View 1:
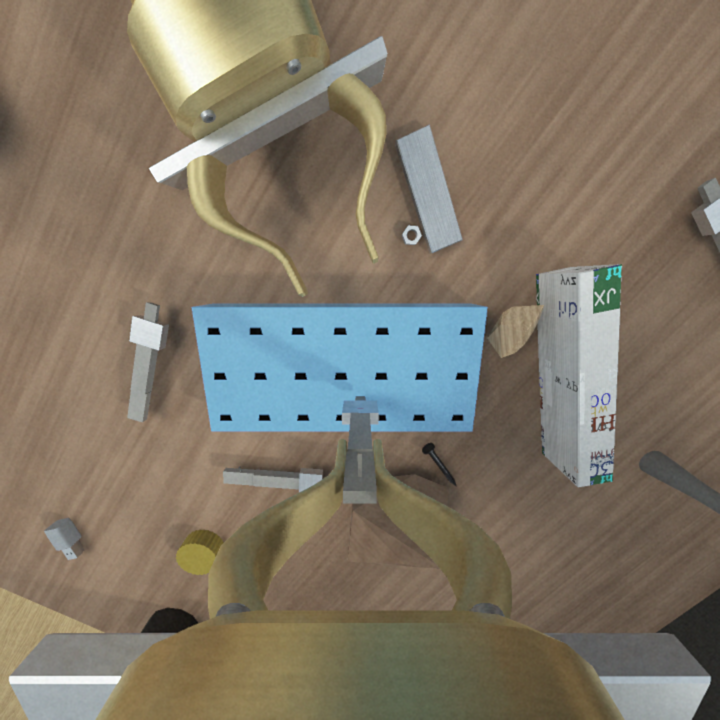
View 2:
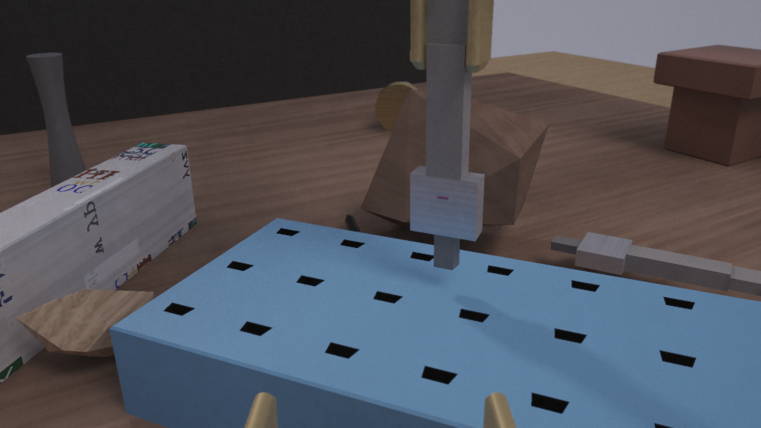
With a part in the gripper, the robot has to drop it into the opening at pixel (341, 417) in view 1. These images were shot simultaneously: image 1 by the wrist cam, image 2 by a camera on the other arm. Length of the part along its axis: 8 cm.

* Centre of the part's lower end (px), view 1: x=360, y=398
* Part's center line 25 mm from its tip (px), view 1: x=360, y=417
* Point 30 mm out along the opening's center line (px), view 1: x=338, y=445
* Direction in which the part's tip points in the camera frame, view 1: [0.00, -0.23, 0.97]
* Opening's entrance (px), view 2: x=499, y=270
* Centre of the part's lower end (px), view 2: x=445, y=265
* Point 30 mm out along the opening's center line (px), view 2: x=506, y=171
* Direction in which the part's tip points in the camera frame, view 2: [0.02, 0.91, 0.41]
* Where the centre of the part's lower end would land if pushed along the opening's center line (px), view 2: x=444, y=287
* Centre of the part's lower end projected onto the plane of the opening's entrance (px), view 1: x=360, y=394
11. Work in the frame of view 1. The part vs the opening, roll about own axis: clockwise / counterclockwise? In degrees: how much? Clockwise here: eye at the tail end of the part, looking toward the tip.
0 degrees
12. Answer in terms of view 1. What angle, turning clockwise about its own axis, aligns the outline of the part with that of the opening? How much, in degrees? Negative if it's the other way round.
0
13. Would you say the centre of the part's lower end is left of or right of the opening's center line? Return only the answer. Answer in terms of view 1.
Right
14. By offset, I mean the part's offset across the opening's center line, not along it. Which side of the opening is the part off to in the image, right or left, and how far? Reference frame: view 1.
Right, 10.2 mm
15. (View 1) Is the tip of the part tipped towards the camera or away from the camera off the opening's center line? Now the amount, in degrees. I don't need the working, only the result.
2 degrees away
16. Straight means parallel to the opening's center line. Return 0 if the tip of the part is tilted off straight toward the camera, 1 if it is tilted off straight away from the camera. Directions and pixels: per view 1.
1
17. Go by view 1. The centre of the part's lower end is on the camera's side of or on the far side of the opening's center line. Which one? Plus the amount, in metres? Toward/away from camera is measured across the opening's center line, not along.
0.0161 m to the camera's side
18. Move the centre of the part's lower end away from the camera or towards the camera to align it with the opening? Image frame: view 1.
Away
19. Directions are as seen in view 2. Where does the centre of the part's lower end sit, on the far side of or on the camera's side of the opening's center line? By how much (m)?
0.0118 m to the camera's side
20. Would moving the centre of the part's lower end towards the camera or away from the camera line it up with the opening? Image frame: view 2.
Away
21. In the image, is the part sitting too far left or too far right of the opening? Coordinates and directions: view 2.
Left
